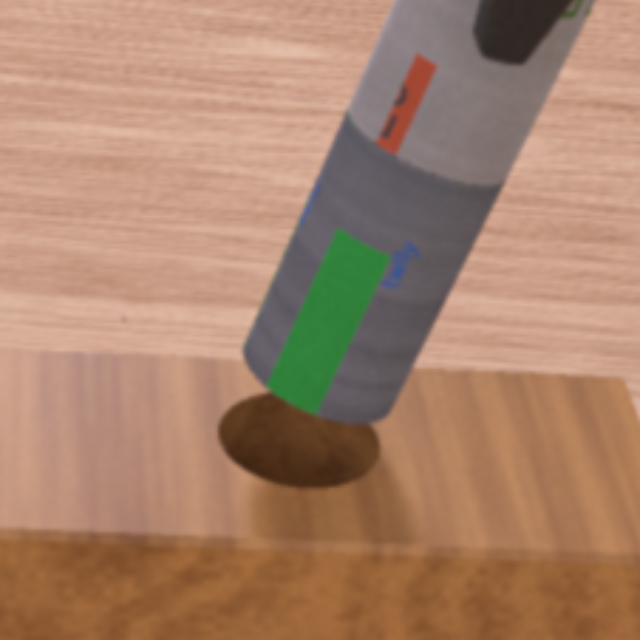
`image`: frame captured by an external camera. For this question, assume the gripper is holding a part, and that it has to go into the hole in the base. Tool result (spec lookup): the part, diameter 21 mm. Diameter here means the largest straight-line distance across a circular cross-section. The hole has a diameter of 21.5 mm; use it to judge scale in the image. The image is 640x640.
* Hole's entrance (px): (299, 438)
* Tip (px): (316, 379)
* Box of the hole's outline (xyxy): [217, 391, 380, 488]
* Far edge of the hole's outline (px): (306, 393)
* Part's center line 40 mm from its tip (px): (447, 100)
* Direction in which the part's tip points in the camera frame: [-0.32, 0.76, 0.56]
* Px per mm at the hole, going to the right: 7.6
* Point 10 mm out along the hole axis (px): (309, 375)
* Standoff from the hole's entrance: 7.7 mm
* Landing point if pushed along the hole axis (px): (308, 426)

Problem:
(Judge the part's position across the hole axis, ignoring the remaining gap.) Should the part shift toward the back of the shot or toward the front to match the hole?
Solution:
Toward the front

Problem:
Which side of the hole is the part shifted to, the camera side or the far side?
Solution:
The far side, 3.0 mm.

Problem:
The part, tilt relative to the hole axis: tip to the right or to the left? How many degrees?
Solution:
Left, 14.0 degrees

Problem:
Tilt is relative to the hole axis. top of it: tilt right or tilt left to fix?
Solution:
left

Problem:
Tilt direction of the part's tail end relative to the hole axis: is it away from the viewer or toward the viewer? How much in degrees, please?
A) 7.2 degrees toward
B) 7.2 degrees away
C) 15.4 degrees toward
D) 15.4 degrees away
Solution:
B

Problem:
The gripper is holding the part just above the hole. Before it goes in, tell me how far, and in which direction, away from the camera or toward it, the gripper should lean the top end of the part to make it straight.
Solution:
7.2 degrees, toward the camera
